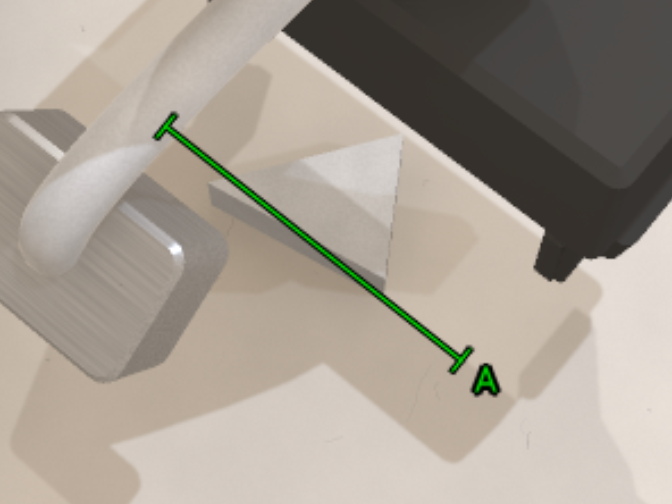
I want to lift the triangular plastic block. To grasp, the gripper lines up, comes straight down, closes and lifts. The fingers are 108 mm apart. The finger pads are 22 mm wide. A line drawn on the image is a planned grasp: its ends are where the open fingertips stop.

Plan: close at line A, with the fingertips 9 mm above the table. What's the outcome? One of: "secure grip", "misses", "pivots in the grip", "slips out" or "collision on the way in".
secure grip
